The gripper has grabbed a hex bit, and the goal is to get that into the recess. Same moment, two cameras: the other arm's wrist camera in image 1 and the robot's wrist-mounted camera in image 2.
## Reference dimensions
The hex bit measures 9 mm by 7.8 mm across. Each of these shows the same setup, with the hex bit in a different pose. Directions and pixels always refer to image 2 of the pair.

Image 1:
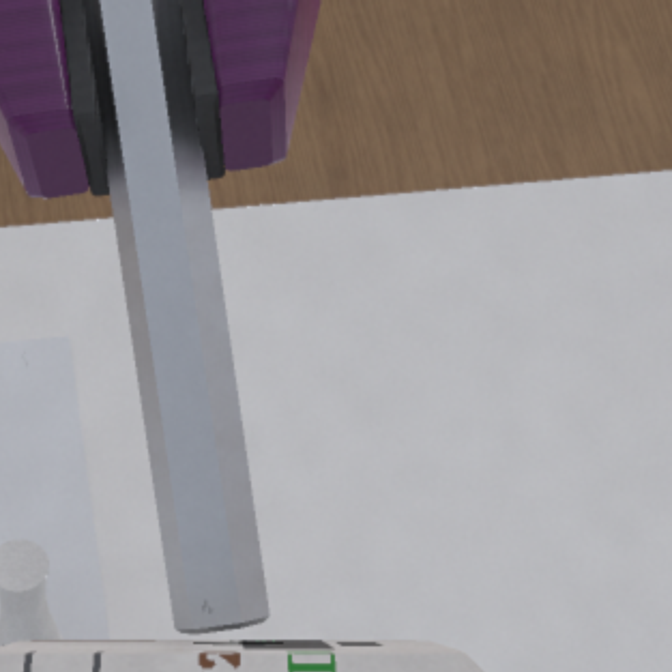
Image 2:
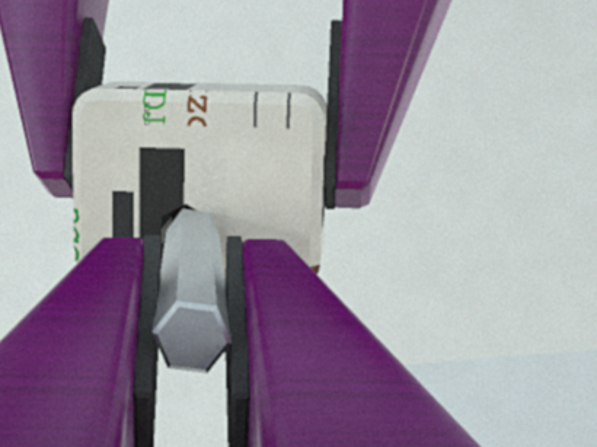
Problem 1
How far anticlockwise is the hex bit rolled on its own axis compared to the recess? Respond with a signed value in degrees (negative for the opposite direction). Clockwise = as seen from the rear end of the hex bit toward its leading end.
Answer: +23
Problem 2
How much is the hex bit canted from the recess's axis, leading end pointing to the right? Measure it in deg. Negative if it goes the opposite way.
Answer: -8
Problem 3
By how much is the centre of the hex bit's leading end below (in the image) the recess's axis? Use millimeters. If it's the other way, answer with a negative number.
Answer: 0
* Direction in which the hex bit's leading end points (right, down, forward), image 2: [0.02, -0.13, 0.99]
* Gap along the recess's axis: 1 mm

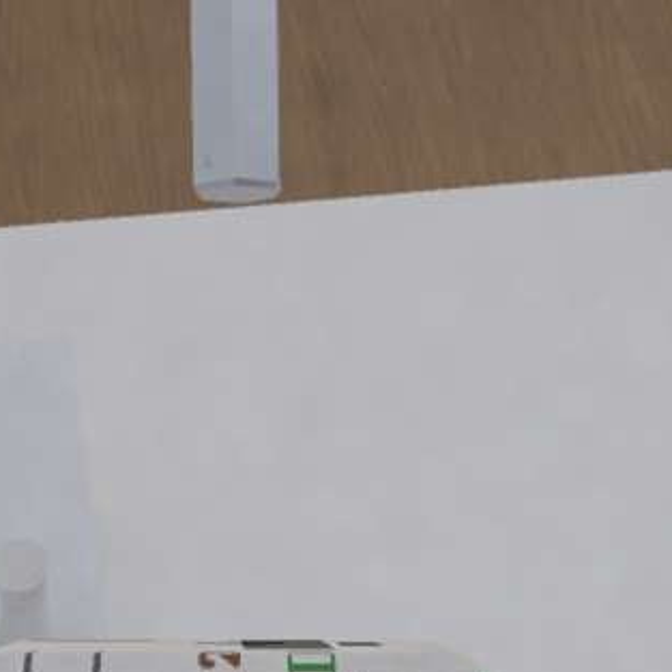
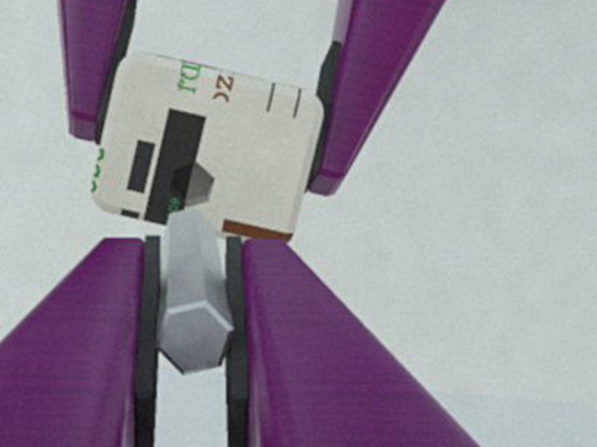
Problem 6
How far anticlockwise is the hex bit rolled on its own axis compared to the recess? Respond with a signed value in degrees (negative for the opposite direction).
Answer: -4
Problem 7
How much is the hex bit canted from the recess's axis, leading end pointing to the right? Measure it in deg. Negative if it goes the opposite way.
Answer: -1
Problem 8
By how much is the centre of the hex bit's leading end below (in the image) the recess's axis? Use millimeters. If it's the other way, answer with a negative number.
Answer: +3
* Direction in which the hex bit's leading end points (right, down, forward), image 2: [0.01, -0.13, 0.99]
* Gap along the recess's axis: 42 mm

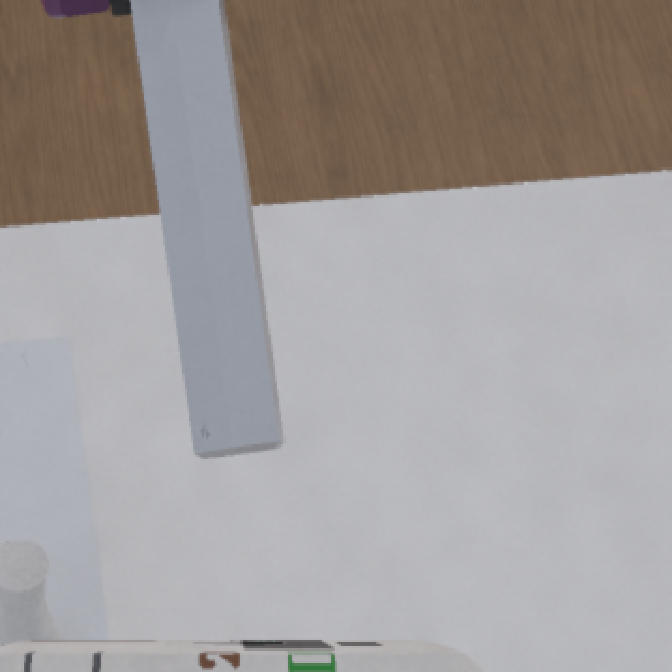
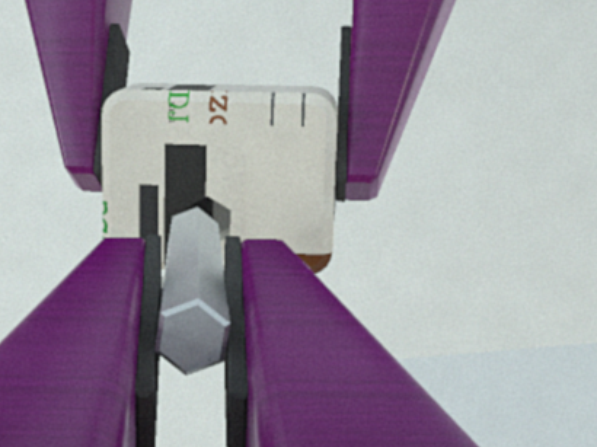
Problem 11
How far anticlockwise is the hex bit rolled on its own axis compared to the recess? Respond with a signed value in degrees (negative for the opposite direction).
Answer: -9
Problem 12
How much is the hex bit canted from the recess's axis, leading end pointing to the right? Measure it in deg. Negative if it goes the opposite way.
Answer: -8
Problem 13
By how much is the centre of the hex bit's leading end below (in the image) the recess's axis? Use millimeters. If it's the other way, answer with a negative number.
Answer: -2
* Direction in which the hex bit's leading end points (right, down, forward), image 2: [0.02, -0.13, 0.99]
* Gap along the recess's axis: 17 mm

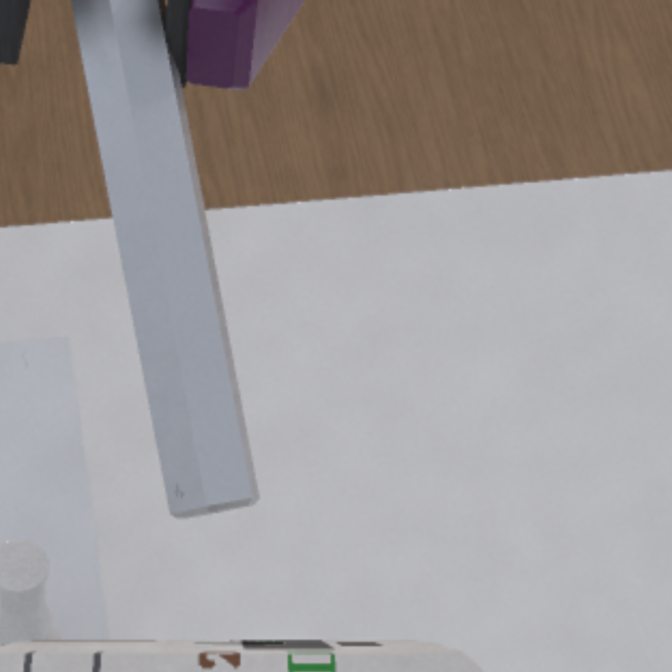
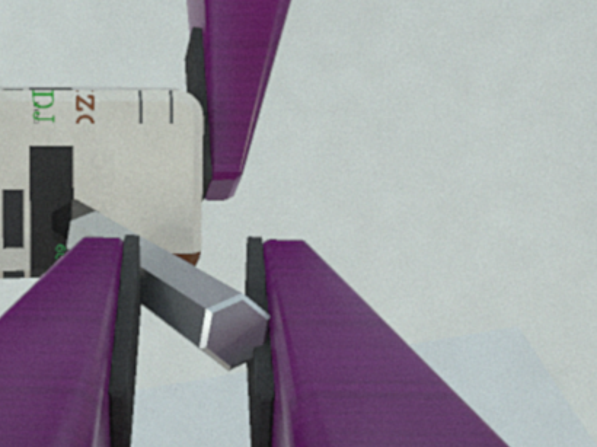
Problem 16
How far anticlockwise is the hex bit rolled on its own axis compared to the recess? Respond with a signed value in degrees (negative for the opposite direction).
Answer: -10
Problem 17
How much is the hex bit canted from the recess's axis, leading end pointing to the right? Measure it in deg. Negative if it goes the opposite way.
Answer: -11
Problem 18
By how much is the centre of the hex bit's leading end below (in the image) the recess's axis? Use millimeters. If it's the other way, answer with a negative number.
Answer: 0
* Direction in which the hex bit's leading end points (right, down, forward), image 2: [-0.30, -0.11, 0.95]
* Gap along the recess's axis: 12 mm

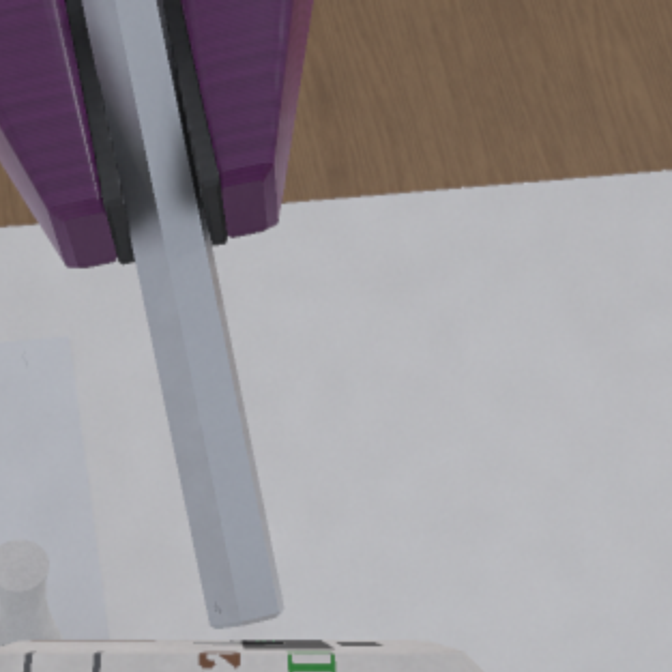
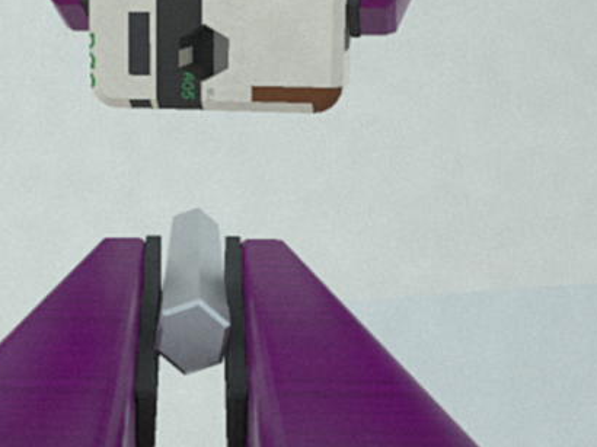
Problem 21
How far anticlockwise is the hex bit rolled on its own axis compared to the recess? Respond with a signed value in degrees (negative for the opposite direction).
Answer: -10
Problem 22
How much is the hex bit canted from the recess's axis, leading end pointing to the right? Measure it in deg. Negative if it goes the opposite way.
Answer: -11
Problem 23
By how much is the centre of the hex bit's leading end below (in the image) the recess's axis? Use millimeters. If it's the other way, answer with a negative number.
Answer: +30
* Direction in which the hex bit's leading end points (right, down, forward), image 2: [0.02, -0.13, 0.99]
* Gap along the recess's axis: 1 mm

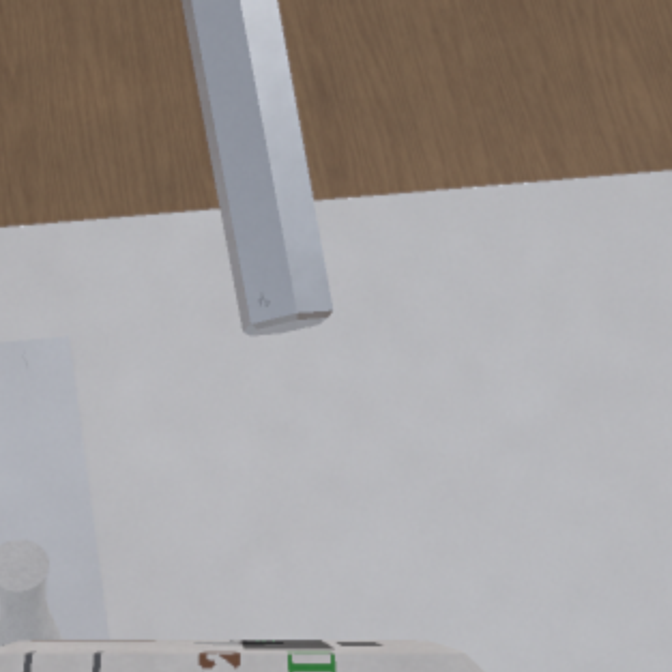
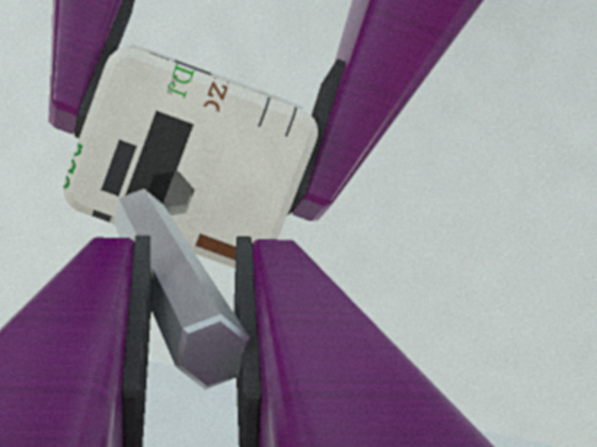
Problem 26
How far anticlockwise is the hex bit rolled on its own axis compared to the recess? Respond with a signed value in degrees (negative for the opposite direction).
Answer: +9
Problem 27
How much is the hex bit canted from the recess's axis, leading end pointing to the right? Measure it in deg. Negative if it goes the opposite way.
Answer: -10
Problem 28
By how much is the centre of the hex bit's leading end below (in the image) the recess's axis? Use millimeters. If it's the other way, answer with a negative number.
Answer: -1
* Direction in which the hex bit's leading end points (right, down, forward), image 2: [-0.15, -0.20, 0.97]
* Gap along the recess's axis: 29 mm
